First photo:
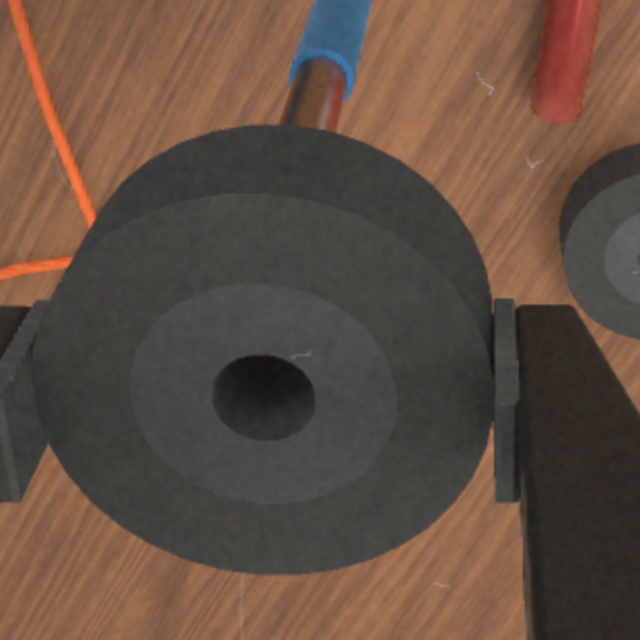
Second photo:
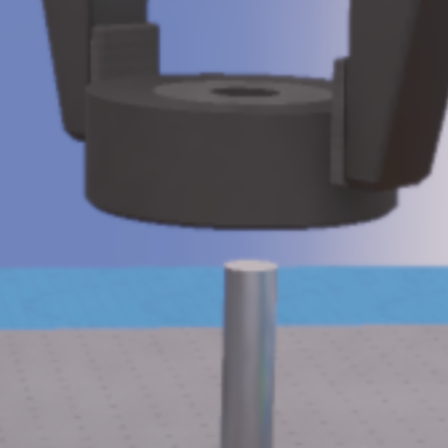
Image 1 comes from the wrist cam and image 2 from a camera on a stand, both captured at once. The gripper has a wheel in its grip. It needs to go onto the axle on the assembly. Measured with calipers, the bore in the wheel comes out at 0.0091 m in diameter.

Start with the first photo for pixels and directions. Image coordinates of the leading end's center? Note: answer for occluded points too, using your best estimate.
(286, 308)
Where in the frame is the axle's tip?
(278, 230)
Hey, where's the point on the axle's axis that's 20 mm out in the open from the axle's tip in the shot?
(246, 343)
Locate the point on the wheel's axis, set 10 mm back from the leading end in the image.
(270, 369)
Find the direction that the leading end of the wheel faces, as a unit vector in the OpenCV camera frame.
[0.01, -0.40, 0.92]
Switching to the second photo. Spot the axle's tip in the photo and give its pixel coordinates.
(250, 265)
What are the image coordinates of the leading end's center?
(241, 204)
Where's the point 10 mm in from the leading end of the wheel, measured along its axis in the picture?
(243, 125)
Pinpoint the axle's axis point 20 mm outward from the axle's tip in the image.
(254, 110)
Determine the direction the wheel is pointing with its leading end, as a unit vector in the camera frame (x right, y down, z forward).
[-0.03, 0.98, 0.18]
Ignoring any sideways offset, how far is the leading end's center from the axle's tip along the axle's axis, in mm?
9 mm
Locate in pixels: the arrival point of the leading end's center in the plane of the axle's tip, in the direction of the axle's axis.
(240, 271)
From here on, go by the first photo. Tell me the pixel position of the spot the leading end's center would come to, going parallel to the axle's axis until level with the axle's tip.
(297, 262)
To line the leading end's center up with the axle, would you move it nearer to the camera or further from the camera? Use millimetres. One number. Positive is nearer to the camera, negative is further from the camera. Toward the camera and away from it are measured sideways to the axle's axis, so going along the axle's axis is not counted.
3
